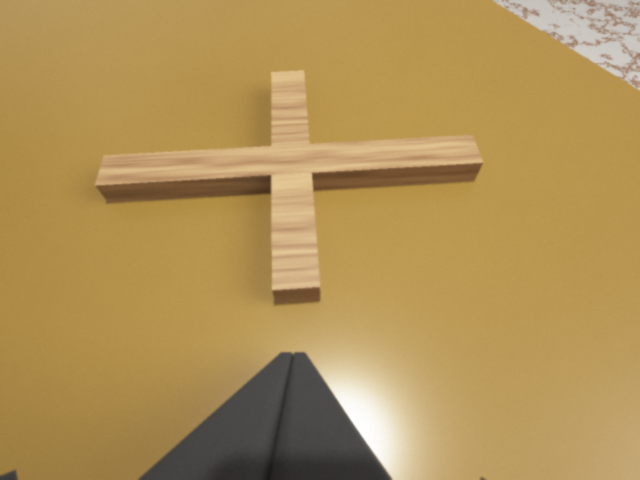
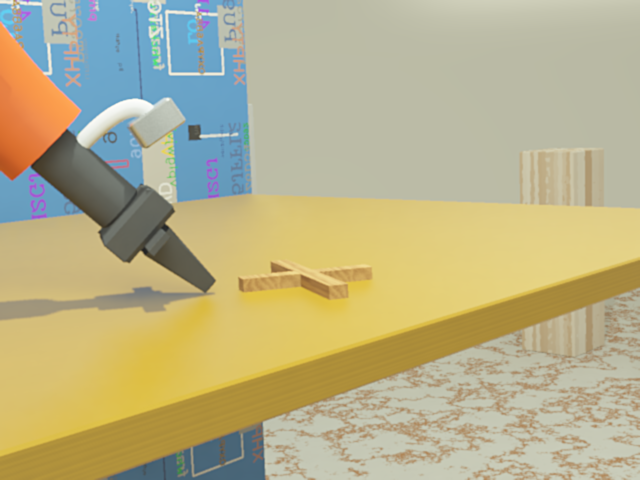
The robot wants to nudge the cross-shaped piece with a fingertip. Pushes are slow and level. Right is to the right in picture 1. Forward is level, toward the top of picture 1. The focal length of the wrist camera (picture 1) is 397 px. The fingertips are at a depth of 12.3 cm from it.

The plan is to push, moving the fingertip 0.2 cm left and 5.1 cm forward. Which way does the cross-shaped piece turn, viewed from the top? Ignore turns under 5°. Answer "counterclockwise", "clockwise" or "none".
none

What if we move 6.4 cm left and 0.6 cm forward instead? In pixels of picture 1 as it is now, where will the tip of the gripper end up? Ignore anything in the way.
(95, 351)

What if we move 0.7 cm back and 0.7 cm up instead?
(291, 389)

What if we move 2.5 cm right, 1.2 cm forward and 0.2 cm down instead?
(372, 333)
